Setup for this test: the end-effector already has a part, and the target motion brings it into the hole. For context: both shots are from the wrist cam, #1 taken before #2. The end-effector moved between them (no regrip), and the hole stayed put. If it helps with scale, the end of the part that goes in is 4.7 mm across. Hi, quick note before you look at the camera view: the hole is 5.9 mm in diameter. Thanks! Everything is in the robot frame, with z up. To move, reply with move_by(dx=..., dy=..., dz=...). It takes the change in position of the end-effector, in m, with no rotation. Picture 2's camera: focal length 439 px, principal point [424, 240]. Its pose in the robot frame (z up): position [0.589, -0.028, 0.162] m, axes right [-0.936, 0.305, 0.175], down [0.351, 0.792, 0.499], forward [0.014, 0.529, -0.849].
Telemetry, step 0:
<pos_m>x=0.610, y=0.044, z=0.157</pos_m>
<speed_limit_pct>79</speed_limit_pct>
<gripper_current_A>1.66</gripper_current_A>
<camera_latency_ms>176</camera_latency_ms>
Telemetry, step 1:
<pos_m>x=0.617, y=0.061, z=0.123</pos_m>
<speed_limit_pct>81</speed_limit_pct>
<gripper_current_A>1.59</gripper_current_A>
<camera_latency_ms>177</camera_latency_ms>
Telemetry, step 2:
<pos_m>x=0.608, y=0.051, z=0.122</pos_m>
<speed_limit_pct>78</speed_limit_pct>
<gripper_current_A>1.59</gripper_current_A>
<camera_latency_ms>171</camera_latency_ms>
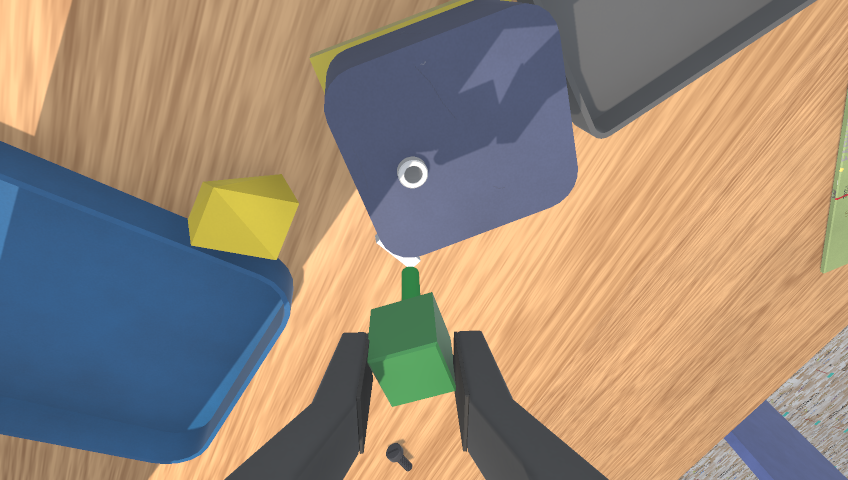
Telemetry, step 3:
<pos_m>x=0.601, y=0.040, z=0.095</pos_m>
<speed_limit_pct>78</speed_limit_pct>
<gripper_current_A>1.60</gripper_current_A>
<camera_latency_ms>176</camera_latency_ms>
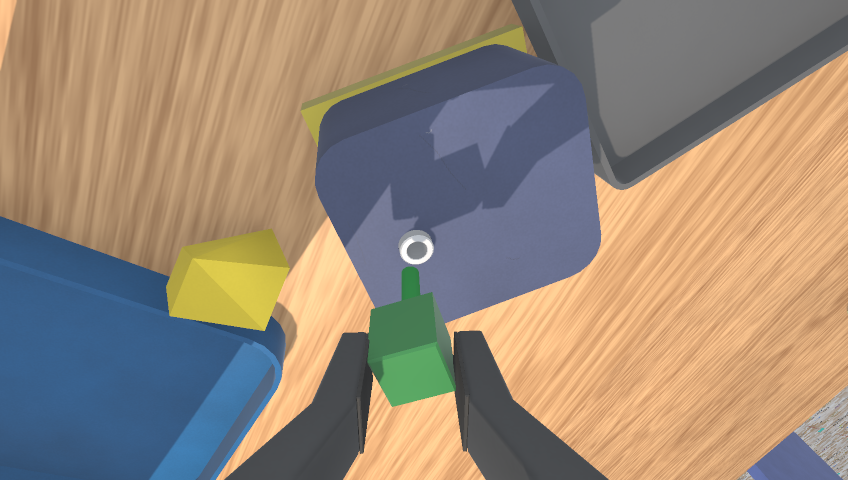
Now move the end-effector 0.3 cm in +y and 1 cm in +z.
move_by(dx=0.000, dy=0.003, dz=0.010)
